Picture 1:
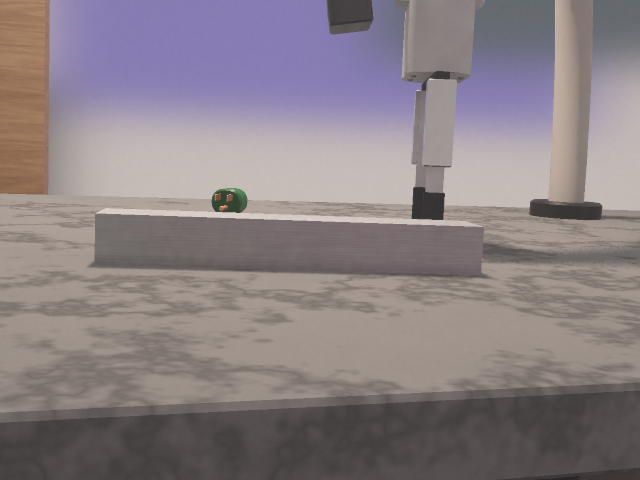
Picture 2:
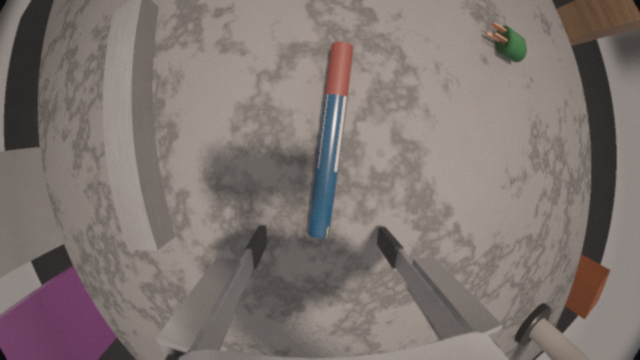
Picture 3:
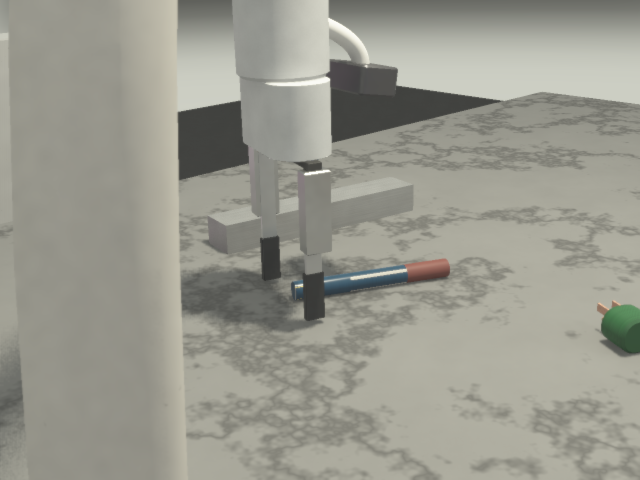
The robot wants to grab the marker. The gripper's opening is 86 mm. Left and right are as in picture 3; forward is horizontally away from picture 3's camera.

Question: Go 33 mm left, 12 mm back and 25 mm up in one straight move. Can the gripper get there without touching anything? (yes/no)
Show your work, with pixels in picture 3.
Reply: Path of the gripper's tip: (291, 297) to (249, 275)
Height above the table: 5 mm to 29 mm
Nothing is in the way.
Answer: yes
